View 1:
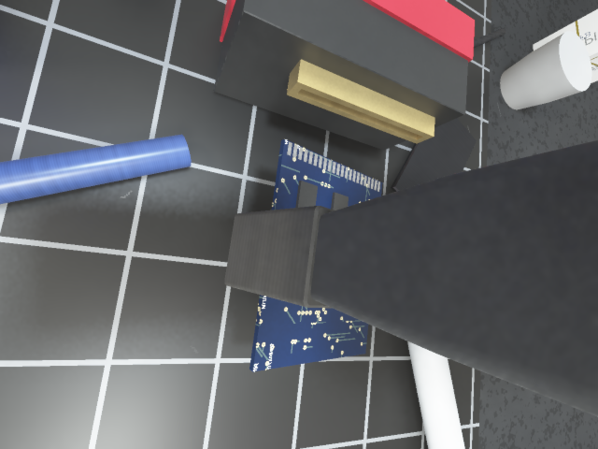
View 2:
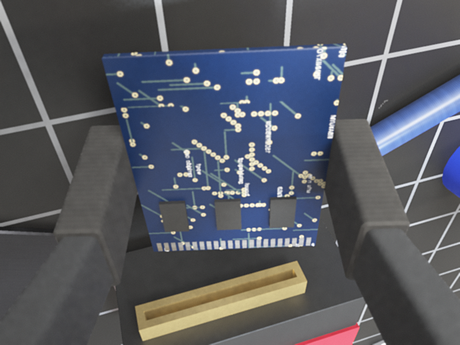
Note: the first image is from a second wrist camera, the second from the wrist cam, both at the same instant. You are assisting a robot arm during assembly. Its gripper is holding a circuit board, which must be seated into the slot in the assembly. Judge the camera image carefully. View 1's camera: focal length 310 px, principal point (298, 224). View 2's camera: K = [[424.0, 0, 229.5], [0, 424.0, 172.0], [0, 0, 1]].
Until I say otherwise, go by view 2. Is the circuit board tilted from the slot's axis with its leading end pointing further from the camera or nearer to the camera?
Nearer
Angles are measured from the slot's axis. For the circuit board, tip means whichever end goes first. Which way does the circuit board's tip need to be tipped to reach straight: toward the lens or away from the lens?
Away from the lens, by 2°.
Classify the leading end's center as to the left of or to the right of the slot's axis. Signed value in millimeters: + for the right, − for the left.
+4
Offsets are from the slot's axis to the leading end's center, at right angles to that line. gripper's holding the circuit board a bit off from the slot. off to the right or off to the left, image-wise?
to the right
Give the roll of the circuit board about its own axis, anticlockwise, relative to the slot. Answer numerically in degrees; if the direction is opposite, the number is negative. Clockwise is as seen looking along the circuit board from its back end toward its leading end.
-16
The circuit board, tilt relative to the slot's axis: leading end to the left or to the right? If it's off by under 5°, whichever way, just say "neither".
neither
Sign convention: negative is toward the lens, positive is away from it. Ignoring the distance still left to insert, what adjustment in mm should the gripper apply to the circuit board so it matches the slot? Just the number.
-6
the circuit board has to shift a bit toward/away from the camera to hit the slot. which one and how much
toward, 6 mm
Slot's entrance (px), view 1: (365, 117)
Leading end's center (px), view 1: (339, 163)
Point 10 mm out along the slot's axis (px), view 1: (362, 146)
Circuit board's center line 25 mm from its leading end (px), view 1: (330, 241)
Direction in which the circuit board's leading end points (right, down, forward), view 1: [0.13, -0.99, 0.11]
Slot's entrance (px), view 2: (222, 293)
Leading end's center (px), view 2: (234, 246)
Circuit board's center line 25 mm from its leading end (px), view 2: (231, 185)
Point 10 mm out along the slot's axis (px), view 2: (221, 275)
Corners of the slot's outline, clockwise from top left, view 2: (144, 311), (293, 268), (297, 276), (145, 320)
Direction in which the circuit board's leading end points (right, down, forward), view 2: [0.04, 0.73, 0.68]
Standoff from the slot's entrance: 16 mm
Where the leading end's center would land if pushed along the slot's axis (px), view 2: (234, 276)
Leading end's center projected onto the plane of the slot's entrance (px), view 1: (344, 117)
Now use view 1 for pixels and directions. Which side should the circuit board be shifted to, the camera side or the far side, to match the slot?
The camera side, 1 mm.
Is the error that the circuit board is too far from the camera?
Yes
